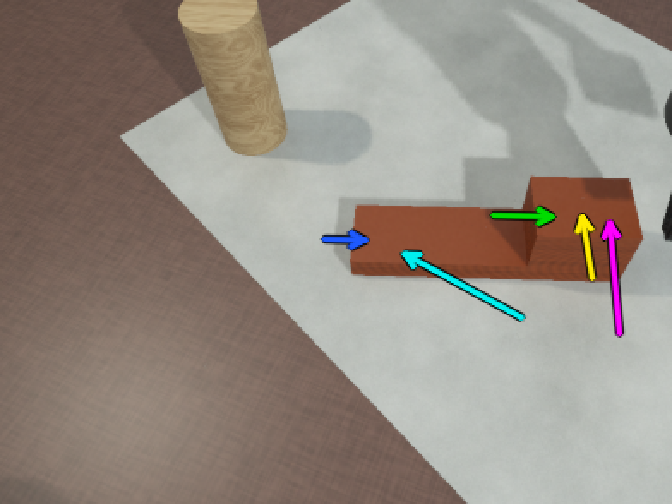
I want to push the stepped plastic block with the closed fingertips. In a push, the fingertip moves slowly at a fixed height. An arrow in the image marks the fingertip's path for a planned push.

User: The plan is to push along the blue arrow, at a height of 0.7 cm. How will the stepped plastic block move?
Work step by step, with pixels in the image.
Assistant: The push goes from (324, 239) to (364, 240).
In the image, it goes mostly right.
The center of mass is at (522, 234). Projected to the push's height, it's at (519, 244).
The push's line passes through the center of mass.
Pushing right, through the center of mass, slides it with almost no turn.
Answer: It slides along with almost no turn.
